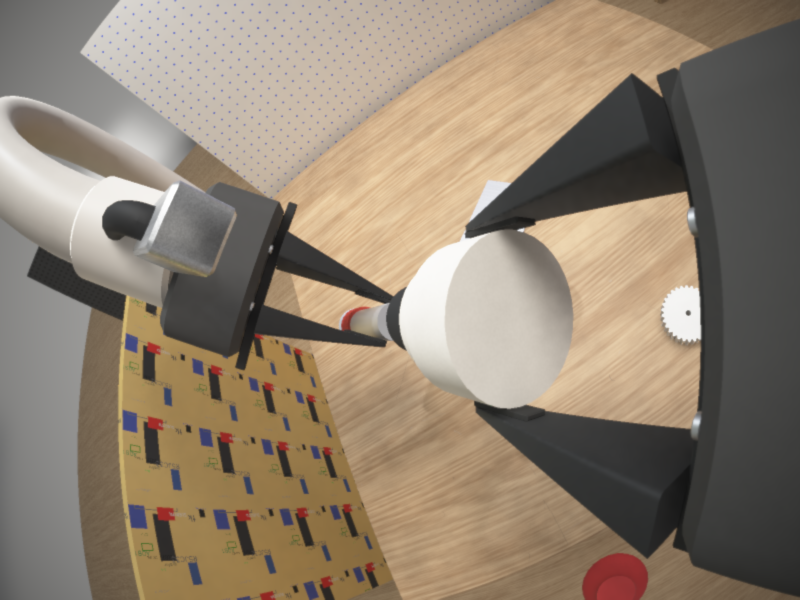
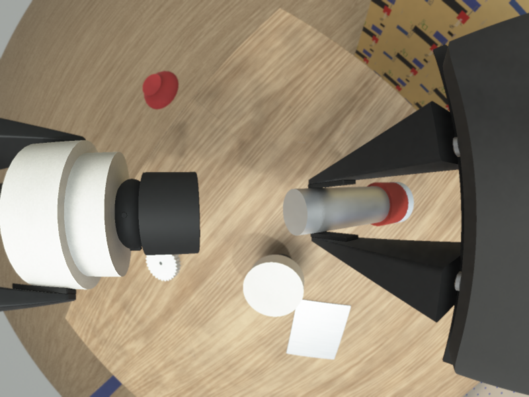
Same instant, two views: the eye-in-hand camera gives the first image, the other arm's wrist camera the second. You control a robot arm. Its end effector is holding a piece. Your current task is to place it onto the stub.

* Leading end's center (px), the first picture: [416, 318]
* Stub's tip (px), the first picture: [395, 321]
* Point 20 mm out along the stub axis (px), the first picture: [408, 319]
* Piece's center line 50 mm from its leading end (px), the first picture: [482, 318]
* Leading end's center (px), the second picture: [196, 212]
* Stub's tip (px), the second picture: [294, 212]
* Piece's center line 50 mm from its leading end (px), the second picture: [77, 214]
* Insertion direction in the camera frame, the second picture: [0.91, -0.05, 0.42]
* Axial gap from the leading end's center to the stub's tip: 49.9 mm
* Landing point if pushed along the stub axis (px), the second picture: [303, 205]
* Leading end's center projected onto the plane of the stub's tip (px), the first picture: [381, 323]
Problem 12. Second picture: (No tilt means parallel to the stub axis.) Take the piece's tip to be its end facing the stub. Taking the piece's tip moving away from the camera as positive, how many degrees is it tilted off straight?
-4°
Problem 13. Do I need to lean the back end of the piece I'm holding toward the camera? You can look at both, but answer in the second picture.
Yes.
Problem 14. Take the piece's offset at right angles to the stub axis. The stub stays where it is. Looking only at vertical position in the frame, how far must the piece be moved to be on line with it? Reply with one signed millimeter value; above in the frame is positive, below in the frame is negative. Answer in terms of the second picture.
-3.0 mm
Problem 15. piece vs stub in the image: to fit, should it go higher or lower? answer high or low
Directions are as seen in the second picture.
low
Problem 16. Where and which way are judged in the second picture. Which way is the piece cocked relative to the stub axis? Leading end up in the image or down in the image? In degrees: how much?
Down, 2°
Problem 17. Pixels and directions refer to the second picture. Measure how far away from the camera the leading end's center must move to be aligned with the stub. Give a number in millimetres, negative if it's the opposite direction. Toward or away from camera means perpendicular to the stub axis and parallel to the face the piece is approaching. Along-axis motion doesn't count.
8.7
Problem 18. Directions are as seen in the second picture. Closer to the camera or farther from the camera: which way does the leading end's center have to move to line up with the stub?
Farther
